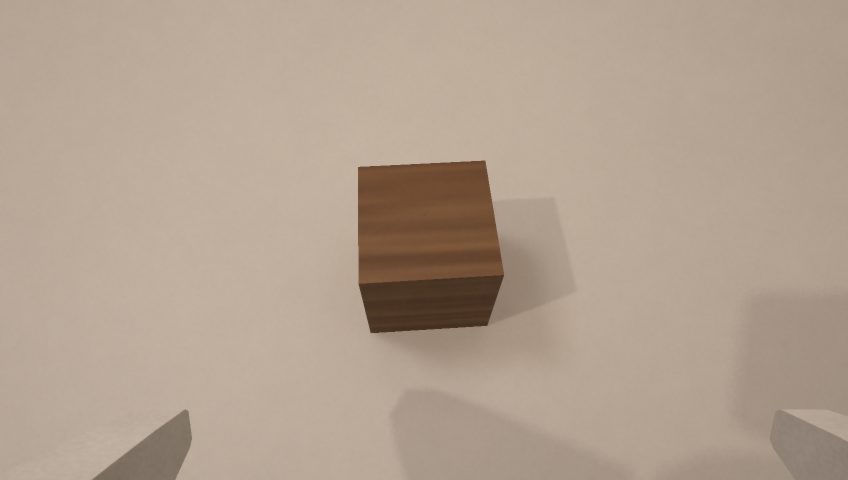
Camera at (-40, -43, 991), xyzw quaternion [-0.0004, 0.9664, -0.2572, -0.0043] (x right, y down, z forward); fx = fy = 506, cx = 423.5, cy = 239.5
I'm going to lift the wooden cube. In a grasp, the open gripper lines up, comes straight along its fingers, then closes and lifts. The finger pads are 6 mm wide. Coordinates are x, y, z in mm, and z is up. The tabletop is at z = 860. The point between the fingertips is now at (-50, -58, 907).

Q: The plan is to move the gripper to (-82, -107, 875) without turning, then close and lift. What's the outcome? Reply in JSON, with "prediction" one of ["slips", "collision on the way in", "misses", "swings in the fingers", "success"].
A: {"prediction": "collision on the way in"}

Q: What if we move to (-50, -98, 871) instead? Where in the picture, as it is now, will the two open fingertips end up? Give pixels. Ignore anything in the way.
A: (280, 284) and (634, 285)
